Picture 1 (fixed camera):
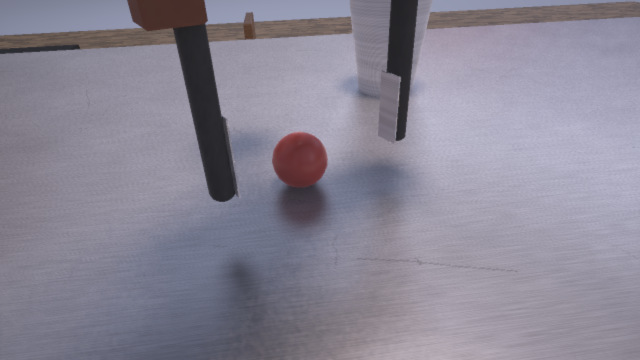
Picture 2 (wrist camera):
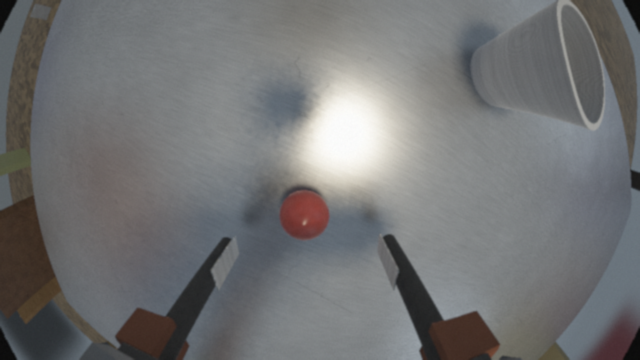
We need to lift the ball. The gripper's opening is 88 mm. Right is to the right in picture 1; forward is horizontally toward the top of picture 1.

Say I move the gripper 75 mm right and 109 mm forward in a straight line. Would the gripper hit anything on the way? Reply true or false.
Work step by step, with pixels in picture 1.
Path of the gripper's tip: (318, 162) to (420, 88)
Height above the table: 21 mm to 21 mm
After 33 mm, a finger hits the ball at (276, 155).
Answer: true
